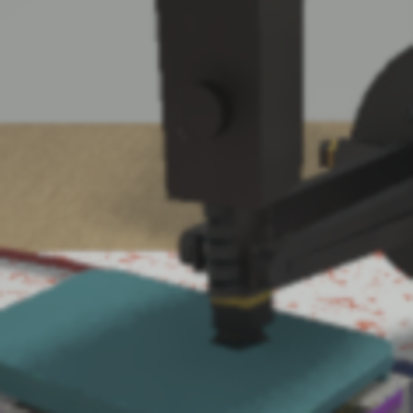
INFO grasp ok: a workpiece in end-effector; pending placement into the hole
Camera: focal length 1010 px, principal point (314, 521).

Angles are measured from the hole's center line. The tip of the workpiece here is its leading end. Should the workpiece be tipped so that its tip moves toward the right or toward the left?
Its tip should move toward the right.
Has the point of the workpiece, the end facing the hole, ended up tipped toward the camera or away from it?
Toward the camera
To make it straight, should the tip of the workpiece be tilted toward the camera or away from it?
The tip should be tilted 3° away from the camera.
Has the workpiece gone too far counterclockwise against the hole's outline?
Yes
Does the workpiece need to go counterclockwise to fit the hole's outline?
No
